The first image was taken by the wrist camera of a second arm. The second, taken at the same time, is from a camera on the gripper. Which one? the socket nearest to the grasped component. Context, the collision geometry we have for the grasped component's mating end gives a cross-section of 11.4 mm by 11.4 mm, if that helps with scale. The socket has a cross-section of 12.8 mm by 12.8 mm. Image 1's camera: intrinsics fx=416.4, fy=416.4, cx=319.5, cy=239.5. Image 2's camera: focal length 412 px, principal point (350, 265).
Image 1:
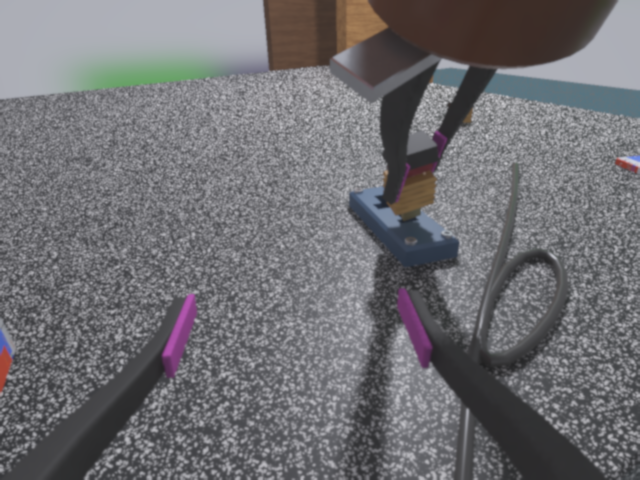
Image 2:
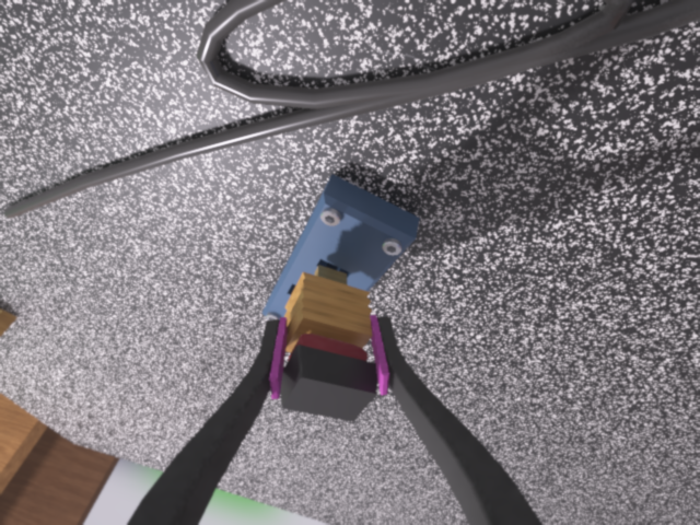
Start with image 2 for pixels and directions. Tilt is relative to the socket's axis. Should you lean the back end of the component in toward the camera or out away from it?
away
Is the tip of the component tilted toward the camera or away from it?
away
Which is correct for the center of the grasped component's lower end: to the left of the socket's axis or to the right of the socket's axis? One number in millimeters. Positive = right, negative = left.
-0.6
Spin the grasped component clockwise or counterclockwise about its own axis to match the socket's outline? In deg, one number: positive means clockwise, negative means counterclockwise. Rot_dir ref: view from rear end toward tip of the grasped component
-1
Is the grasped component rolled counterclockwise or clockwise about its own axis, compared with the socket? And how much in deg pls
1° clockwise
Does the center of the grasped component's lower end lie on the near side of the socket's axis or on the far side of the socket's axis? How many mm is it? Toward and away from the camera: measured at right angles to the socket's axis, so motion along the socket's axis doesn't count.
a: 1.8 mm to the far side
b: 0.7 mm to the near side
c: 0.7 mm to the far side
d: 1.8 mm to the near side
d
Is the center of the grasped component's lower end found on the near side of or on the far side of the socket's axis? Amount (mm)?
1.8 mm to the near side
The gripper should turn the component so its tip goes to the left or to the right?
So the tip goes to the right.
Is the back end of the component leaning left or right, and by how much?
Right, 13°
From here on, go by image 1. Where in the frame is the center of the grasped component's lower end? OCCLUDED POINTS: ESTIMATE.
(408, 212)
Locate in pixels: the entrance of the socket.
(405, 217)
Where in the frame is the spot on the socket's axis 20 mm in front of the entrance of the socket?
(407, 187)
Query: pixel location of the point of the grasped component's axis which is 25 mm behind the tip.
(409, 182)
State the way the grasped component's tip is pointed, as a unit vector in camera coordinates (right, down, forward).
[0.13, 0.66, 0.74]
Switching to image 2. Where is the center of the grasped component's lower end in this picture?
(326, 279)
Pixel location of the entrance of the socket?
(330, 274)
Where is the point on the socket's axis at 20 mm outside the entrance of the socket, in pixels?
(315, 317)
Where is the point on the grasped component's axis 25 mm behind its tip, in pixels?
(327, 329)
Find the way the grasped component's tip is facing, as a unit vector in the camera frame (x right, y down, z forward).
[-0.06, -0.64, 0.77]
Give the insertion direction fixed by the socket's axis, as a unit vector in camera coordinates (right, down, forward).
[0.24, -0.75, 0.61]
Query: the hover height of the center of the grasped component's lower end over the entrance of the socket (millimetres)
4.0
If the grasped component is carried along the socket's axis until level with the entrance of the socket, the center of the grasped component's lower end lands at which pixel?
(329, 271)
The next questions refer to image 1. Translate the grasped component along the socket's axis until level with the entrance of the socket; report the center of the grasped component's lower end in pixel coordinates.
(407, 218)
